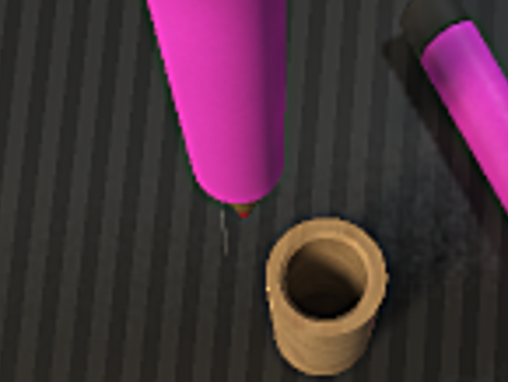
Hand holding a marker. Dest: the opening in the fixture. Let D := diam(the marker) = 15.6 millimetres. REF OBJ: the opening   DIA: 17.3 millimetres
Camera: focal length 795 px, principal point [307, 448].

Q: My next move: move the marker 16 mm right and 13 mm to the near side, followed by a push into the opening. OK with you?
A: No. Tilt the marker's back end 2° to the far side, pivoting on its leading end. Then make that move, and push it straight in.
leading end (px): [245, 213]
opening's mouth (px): [326, 276]
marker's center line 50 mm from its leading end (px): [228, 84]
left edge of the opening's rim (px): [284, 279]
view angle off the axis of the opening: 18°
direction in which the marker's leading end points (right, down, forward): [-0.03, 0.06, 1.00]
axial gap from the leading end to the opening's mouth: 5 mm
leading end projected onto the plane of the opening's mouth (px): [246, 223]
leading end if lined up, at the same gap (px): [326, 269]
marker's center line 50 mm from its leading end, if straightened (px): [216, 72]
